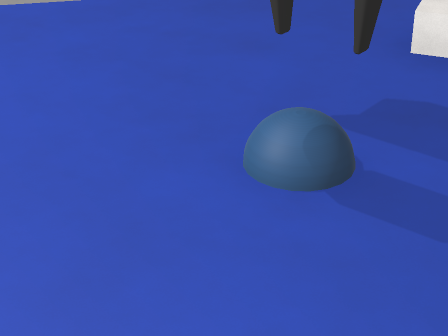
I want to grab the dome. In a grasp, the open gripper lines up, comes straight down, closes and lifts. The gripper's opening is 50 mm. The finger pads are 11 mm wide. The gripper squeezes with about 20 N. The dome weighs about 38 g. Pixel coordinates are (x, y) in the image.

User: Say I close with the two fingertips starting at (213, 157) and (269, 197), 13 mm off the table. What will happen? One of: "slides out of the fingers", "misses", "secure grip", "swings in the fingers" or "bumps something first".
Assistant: misses
